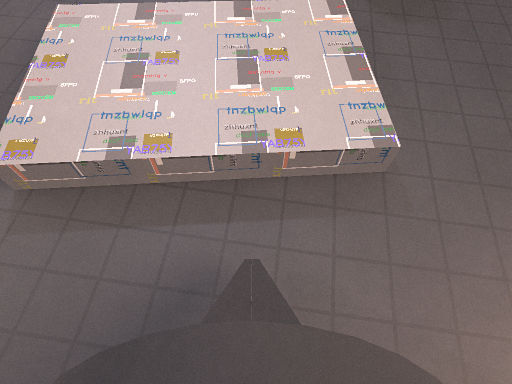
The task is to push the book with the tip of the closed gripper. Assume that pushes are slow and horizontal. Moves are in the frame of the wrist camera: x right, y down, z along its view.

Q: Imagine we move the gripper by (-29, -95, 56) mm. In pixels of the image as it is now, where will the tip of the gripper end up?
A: (201, 71)

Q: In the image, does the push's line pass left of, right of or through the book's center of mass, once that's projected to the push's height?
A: Through it

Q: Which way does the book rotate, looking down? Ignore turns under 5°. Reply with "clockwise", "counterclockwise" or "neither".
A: neither

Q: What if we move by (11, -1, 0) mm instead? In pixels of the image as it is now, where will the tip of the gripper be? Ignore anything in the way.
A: (280, 262)
